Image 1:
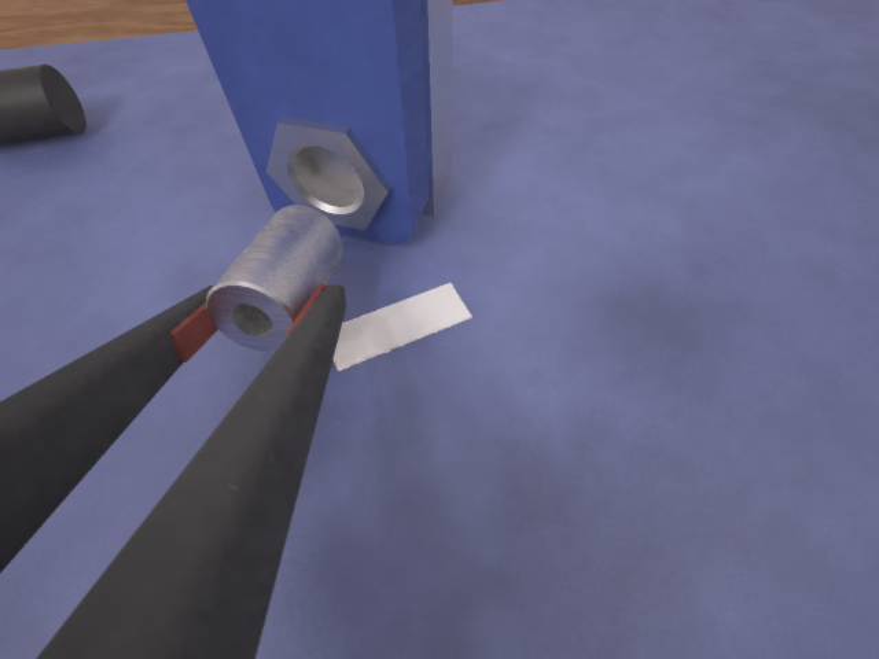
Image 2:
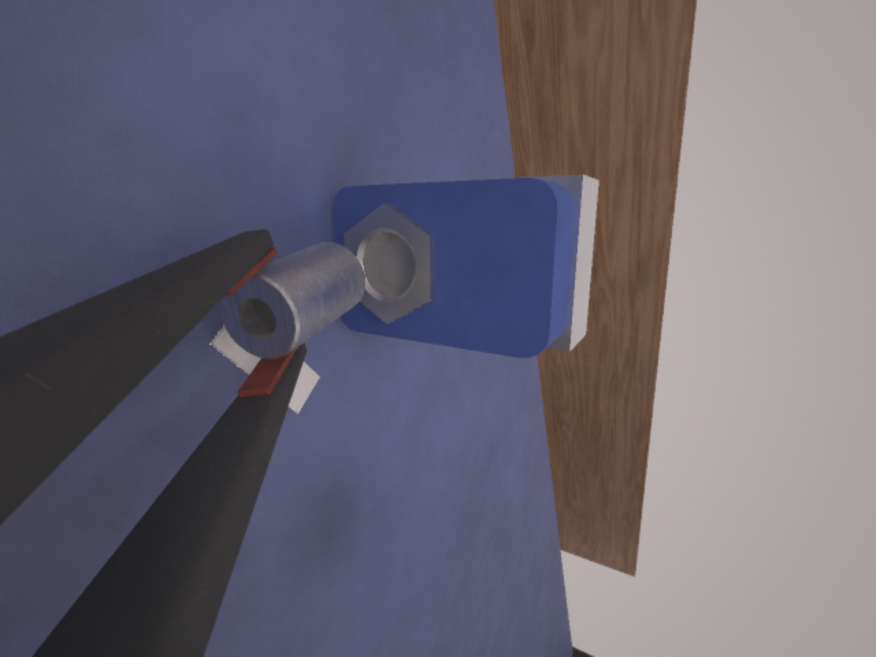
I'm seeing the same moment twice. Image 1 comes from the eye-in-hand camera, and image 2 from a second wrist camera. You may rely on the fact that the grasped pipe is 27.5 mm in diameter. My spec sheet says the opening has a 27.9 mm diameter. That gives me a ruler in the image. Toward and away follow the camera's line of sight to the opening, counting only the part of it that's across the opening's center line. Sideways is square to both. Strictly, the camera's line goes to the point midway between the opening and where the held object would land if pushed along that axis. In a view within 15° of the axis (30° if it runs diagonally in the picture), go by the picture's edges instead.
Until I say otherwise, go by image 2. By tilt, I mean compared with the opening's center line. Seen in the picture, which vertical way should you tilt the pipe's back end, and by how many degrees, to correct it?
Up, 10°

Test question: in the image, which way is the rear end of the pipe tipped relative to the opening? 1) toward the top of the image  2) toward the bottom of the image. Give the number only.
2

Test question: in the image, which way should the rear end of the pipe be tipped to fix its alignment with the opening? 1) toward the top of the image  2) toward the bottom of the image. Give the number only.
1

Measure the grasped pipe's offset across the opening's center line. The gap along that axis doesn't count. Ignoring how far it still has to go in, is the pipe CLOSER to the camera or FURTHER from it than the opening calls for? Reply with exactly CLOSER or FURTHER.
FURTHER

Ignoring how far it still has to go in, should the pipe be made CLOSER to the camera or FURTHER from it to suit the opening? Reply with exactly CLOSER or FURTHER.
CLOSER

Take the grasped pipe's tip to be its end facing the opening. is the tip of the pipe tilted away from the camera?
yes

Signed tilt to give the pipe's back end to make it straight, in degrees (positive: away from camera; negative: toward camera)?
+12°

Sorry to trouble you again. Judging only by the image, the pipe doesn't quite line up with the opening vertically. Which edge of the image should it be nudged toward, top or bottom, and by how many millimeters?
Top, 1.3 mm
